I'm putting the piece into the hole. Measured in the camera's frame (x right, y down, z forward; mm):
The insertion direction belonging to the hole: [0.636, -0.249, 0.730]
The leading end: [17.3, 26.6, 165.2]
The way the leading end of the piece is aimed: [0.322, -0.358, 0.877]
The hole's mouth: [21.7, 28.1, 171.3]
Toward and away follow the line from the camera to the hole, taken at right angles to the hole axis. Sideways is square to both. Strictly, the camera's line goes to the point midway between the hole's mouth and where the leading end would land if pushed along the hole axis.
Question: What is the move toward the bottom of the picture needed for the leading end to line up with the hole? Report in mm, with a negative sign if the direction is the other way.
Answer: 2.4
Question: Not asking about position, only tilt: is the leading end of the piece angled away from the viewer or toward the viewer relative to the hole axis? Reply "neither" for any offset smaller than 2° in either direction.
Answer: away
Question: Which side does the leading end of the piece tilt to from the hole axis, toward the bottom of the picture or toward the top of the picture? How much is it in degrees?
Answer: up, 17°
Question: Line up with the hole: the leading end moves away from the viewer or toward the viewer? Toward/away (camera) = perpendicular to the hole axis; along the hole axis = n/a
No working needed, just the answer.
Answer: away
